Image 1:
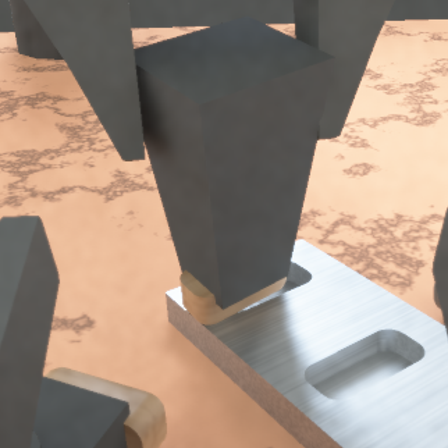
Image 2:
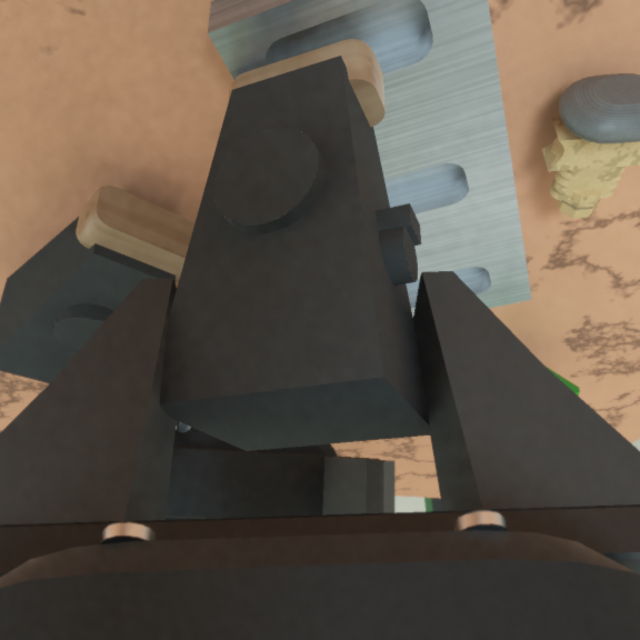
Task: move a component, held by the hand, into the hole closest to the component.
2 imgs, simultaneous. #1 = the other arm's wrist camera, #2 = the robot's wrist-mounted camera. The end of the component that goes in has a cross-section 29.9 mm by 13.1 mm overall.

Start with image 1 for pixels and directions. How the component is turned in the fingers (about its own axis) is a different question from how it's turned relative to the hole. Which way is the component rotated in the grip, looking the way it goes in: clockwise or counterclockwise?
counterclockwise
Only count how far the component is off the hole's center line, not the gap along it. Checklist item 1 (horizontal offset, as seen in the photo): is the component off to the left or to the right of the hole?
Left
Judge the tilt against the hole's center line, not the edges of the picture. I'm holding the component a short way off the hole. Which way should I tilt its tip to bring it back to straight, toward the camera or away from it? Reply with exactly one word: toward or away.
toward
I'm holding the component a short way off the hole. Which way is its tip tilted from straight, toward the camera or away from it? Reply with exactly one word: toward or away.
away
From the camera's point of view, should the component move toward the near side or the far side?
Toward the far side.
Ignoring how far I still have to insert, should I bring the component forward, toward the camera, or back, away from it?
I should bring it back.
